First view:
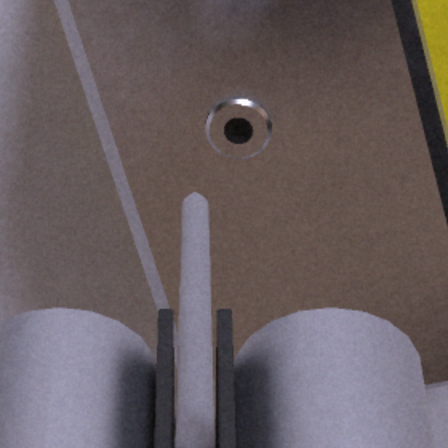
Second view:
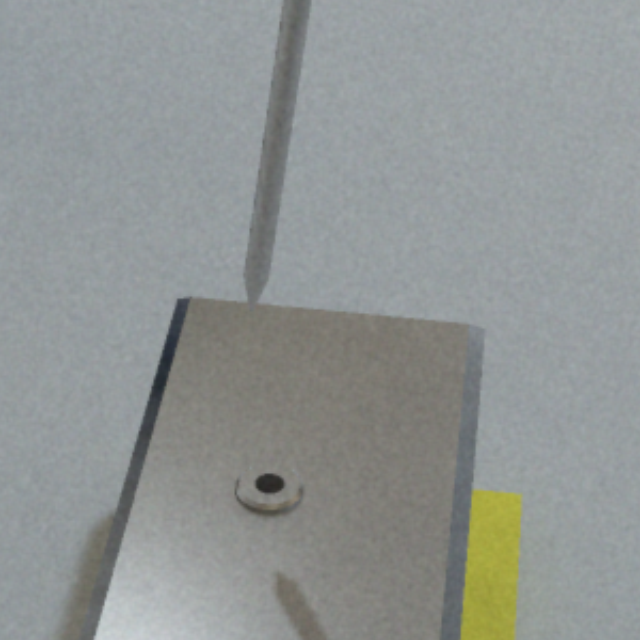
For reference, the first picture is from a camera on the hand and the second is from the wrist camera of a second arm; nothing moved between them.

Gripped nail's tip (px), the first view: (195, 193)
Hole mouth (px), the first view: (238, 130)
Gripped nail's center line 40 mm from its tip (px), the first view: (195, 399)
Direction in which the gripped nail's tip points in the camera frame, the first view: [0.00, -0.22, 0.97]
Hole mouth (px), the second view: (269, 483)
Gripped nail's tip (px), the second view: (251, 310)
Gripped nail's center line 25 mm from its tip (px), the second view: (289, 56)
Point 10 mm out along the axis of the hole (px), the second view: (270, 405)
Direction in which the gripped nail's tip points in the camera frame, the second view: [-0.17, 0.78, 0.60]
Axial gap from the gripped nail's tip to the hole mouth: 18.6 mm
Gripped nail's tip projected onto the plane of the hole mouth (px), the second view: (250, 461)
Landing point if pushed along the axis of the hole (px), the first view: (208, 109)

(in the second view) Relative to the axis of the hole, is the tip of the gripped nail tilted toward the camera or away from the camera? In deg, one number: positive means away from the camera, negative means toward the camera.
-6.1

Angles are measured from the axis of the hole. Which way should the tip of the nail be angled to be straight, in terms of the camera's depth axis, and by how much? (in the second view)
Away from the camera, 6.1°

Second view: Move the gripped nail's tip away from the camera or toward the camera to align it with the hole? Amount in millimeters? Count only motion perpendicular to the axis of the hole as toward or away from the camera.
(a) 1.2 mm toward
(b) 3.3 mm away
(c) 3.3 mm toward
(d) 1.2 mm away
c

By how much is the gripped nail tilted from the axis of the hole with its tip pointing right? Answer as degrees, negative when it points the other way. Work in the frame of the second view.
-7.2

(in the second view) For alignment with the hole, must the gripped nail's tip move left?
No

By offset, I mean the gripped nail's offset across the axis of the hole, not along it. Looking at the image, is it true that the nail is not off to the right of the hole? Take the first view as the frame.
Yes

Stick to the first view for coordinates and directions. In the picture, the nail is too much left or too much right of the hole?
Too much left
